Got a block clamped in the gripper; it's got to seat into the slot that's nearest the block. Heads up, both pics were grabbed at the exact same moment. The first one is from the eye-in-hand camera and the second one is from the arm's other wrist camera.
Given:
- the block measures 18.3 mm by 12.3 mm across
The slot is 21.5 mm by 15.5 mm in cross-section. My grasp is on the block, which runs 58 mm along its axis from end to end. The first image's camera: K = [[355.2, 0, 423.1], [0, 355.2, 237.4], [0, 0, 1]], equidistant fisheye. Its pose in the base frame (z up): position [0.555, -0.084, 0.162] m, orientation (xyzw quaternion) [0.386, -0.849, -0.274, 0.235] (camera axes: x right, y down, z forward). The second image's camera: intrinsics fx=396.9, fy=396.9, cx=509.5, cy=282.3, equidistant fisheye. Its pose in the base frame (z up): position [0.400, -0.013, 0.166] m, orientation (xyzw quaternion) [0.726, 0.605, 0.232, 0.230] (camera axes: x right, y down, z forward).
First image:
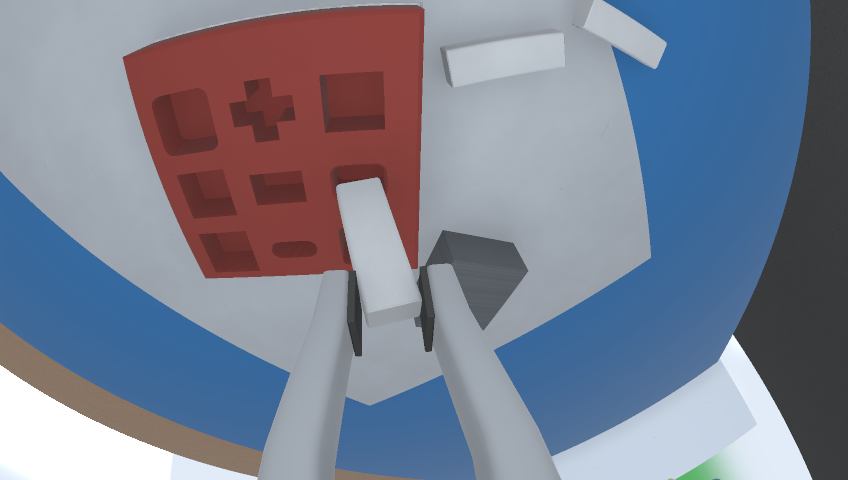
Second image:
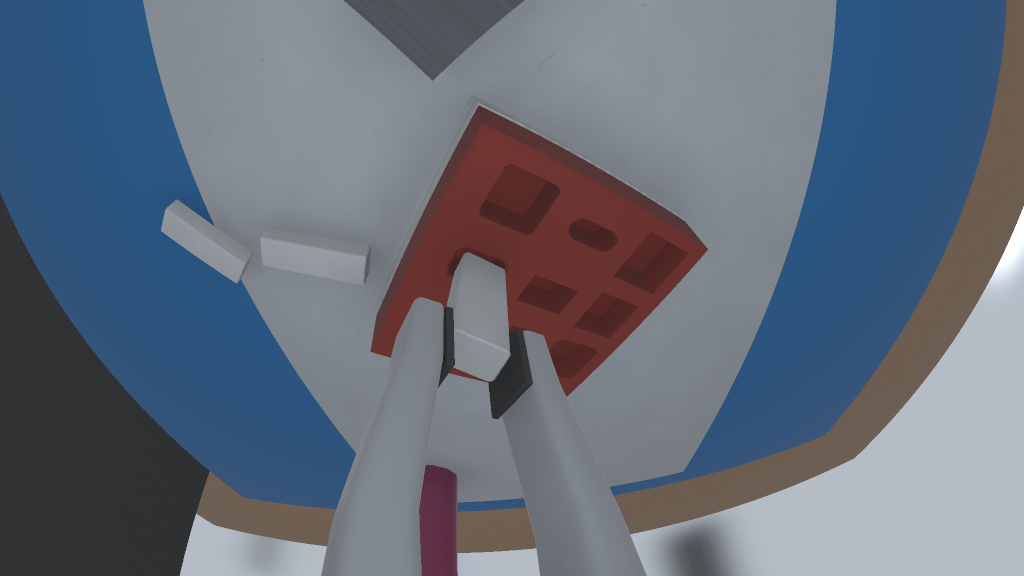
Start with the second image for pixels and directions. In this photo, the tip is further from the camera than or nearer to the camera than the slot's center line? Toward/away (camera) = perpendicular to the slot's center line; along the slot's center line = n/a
nearer
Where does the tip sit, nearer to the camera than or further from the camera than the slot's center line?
nearer
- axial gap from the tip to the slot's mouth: 0.4 cm
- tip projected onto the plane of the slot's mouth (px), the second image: (478,267)
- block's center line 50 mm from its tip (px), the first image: (388,294)
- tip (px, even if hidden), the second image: (479,272)
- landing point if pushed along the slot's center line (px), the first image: (358,186)
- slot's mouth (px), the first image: (359,182)
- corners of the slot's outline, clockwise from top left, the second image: (461,246), (508,264), (491,291), (445,275)
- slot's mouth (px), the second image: (476,270)
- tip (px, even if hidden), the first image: (358,190)
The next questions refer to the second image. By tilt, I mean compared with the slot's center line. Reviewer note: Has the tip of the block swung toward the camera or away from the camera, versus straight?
The tip has swung 15° away from the camera.
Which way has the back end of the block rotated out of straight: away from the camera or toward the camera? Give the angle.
Toward the camera, 15°
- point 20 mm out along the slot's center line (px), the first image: (357,211)
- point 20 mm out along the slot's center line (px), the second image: (479,303)
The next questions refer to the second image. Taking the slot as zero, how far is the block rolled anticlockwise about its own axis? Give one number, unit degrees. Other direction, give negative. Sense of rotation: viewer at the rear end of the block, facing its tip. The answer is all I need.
0
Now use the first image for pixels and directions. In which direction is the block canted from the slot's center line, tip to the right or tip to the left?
left
